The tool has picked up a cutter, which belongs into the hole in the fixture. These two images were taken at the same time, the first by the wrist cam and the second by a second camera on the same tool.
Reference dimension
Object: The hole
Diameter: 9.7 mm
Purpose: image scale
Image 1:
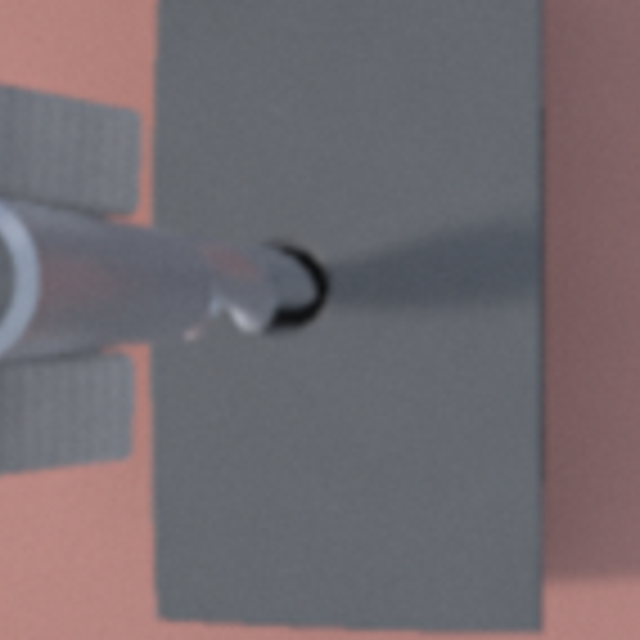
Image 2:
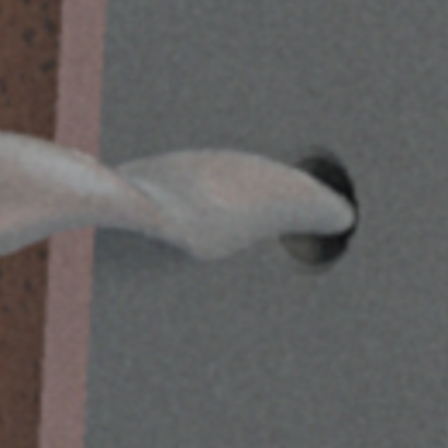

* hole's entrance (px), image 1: (285, 287)
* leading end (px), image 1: (276, 289)
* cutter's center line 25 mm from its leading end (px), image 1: (221, 287)
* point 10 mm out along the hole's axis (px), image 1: (266, 287)
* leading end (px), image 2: (314, 209)
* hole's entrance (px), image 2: (306, 210)
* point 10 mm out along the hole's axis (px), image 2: (228, 207)
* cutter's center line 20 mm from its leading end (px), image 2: (147, 202)
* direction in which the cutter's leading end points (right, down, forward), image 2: [0.76, 0.06, 0.65]
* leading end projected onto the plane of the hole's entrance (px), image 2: (315, 209)
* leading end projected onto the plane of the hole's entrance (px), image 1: (277, 289)
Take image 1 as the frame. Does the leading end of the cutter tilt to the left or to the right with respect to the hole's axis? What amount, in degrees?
0 deg
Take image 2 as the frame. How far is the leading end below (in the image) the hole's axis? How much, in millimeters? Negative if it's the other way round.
-0.1
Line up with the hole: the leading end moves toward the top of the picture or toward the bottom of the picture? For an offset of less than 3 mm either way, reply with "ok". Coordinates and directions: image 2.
ok
